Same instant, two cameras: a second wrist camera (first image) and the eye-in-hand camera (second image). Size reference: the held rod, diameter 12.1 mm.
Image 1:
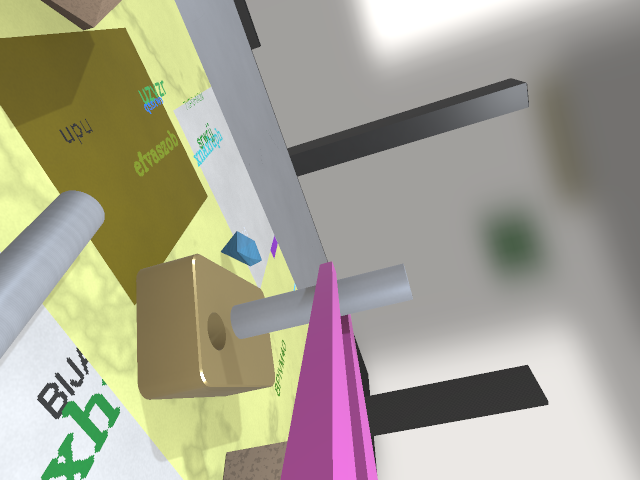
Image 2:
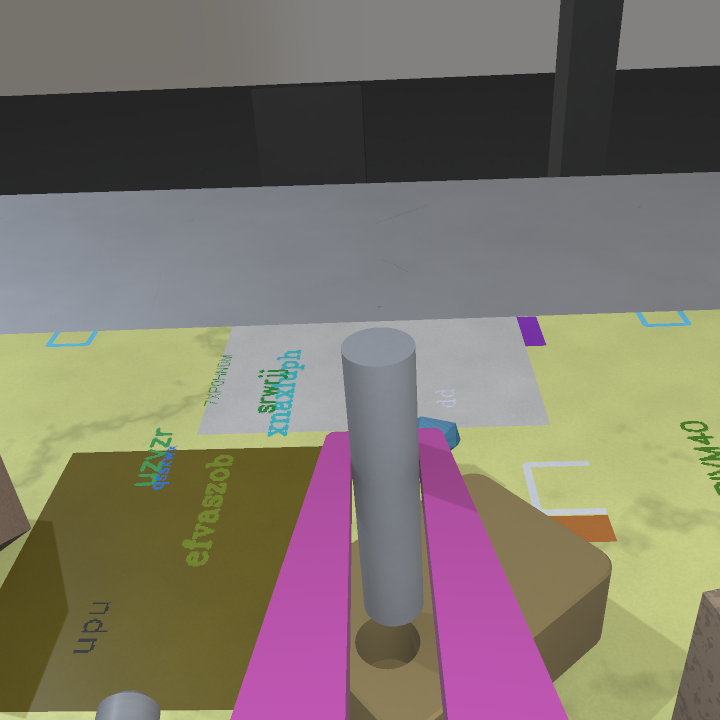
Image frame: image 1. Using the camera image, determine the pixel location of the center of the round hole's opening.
(217, 331)
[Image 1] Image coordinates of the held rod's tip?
(238, 322)
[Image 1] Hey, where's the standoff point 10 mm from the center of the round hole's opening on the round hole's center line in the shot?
(243, 324)
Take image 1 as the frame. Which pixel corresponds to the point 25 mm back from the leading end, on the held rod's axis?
(304, 306)
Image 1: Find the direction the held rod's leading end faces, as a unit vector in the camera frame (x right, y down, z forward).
[-0.95, 0.26, 0.20]
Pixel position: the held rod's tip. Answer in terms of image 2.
(393, 601)
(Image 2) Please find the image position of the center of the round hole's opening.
(387, 641)
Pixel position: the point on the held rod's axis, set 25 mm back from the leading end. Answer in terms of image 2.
(388, 510)
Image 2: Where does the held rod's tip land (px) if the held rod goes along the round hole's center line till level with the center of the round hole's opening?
(394, 624)
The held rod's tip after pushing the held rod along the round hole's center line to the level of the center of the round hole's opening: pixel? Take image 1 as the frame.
(221, 326)
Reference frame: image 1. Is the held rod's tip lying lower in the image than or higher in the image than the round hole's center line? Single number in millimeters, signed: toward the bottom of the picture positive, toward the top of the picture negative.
-1
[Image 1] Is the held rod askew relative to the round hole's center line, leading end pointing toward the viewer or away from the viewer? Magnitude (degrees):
away, 1.4°
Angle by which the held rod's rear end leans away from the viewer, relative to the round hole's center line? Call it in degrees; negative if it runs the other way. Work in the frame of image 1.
-1.4
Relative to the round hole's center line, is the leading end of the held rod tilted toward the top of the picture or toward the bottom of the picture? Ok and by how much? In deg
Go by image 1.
up, 0.1°
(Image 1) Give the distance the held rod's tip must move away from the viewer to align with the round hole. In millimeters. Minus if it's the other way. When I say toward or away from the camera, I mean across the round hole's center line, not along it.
-4
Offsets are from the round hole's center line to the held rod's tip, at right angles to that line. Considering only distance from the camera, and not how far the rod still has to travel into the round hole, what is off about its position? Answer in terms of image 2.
It is too far from the camera
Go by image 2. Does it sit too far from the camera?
Yes.
